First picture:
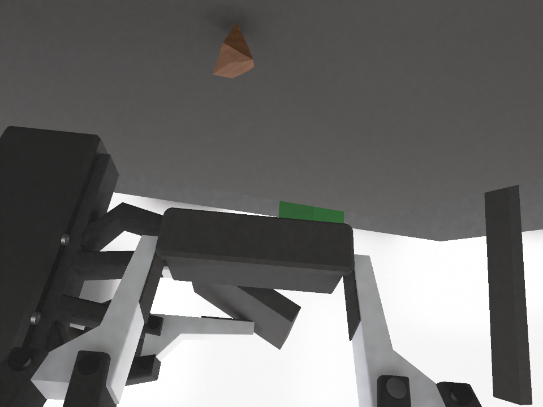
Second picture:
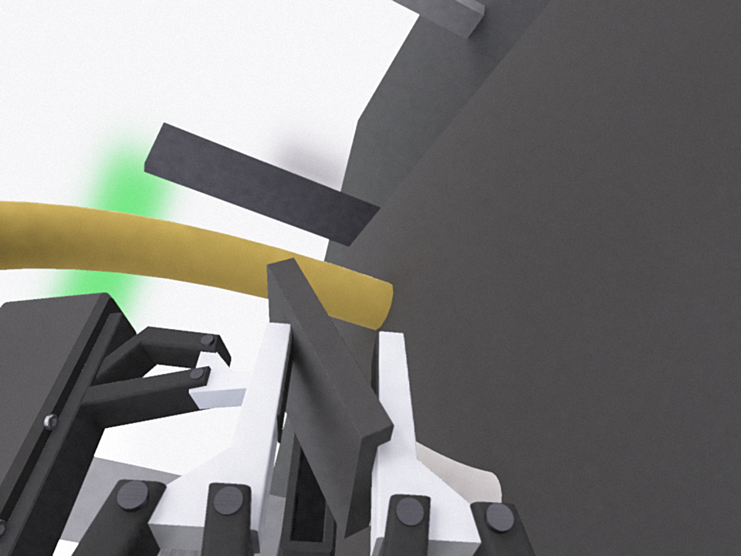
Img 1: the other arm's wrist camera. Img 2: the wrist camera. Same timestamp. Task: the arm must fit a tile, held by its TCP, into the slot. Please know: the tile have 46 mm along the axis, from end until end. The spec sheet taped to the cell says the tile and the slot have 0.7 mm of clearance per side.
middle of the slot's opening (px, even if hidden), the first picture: [254, 269]
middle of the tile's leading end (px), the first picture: [240, 278]
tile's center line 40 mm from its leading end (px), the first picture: [240, 310]
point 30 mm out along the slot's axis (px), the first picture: [252, 297]
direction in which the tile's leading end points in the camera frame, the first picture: [0.08, -0.52, -0.85]
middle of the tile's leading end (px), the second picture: [315, 448]
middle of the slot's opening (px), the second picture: [315, 449]
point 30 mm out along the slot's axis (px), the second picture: [319, 388]
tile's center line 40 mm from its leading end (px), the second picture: [321, 353]
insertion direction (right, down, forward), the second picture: [-0.10, 0.71, 0.69]
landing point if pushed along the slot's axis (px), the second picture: [314, 466]
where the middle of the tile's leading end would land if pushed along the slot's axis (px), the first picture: [240, 267]
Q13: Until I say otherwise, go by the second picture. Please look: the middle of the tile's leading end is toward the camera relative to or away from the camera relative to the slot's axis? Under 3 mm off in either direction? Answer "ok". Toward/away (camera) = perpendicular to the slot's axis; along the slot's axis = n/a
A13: toward
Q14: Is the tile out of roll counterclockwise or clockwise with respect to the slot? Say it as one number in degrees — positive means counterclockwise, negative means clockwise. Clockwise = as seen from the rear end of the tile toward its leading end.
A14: +29
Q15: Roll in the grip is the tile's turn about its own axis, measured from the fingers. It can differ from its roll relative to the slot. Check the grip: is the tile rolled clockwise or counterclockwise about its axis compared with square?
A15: counterclockwise
